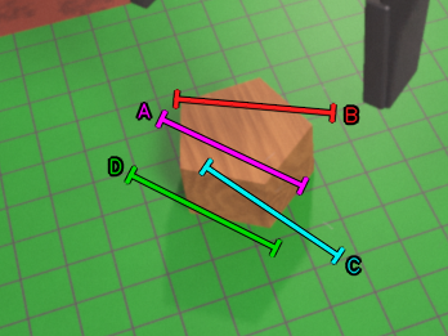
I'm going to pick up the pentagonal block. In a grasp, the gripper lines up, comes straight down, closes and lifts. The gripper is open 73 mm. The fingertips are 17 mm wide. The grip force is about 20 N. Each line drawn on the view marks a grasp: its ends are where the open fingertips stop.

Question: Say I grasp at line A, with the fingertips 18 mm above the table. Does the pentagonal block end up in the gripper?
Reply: Yes
